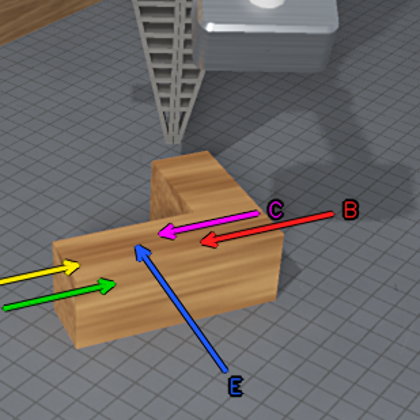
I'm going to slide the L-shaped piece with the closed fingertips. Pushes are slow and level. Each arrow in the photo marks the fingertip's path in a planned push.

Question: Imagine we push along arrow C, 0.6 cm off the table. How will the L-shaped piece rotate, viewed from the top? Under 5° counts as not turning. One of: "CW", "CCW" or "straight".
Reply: CCW
